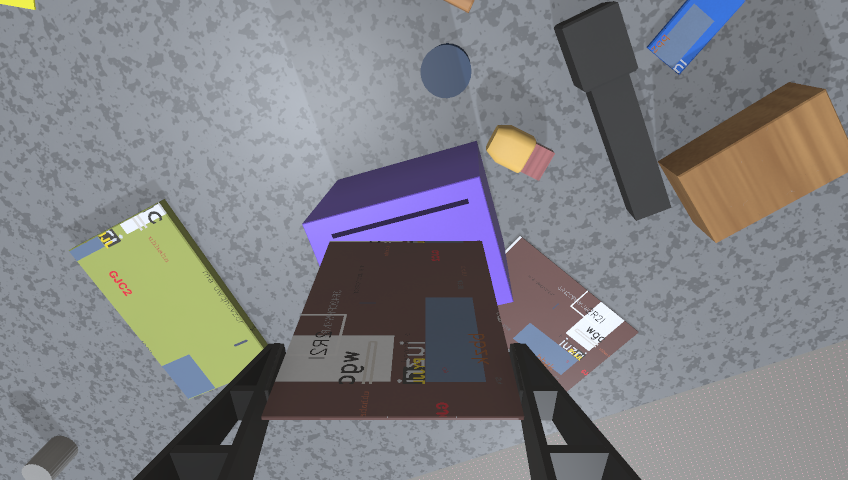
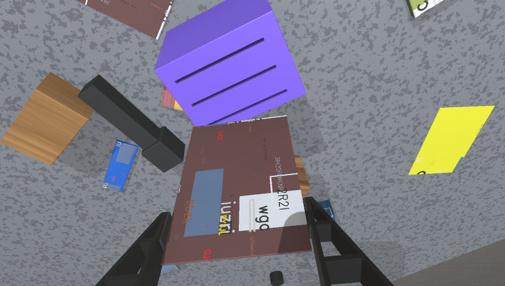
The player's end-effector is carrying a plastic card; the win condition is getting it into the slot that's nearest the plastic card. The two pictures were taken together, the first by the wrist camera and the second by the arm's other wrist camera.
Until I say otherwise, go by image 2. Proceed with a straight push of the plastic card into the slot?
Not yet. Tilt the plastic card's back end 5° right, pivoting on its tip. Twist it 17° counterclockwise, as seen from its back end. Shift the plastic card 4.7 mm right and 2.3 mm away from the camera. Then slide it straight in.
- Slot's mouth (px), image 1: (398, 219)
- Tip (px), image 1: (405, 241)
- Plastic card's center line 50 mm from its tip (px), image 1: (400, 320)
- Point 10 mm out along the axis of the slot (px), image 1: (395, 228)
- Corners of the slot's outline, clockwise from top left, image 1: (332, 234), (466, 198), (468, 203), (333, 238)
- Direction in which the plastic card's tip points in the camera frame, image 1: [0.00, -0.42, 0.91]
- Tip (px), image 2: (239, 121)
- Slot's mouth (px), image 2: (245, 108)
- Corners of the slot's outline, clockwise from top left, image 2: (206, 125), (285, 89), (287, 91), (207, 127)
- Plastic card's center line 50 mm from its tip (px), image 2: (237, 184)
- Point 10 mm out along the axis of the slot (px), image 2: (247, 118)
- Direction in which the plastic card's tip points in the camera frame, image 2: [-0.02, -0.62, 0.79]
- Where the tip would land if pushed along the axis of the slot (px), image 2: (237, 106)
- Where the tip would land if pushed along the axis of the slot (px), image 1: (410, 225)
